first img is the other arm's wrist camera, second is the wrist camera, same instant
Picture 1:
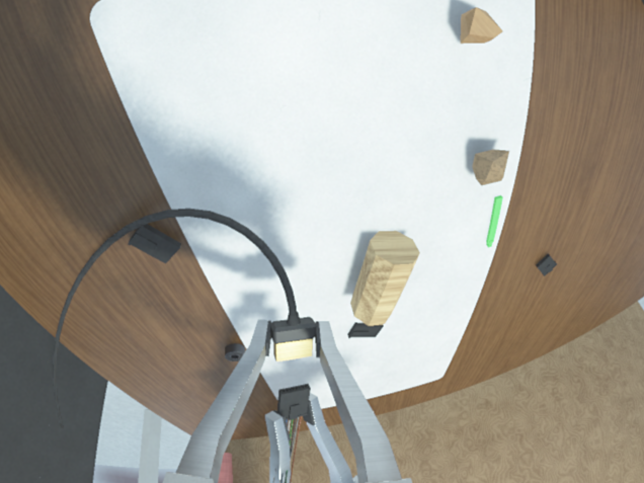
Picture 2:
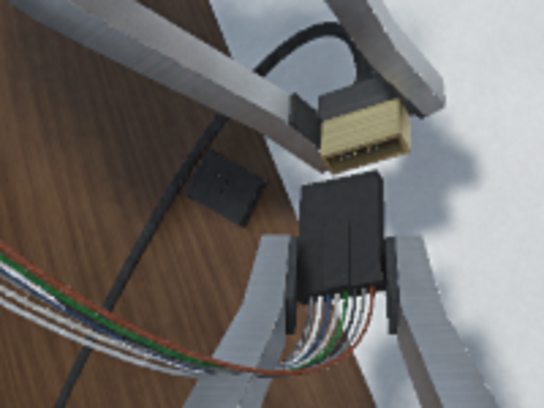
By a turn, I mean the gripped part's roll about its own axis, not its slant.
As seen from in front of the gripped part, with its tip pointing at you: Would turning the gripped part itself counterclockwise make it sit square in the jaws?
Yes
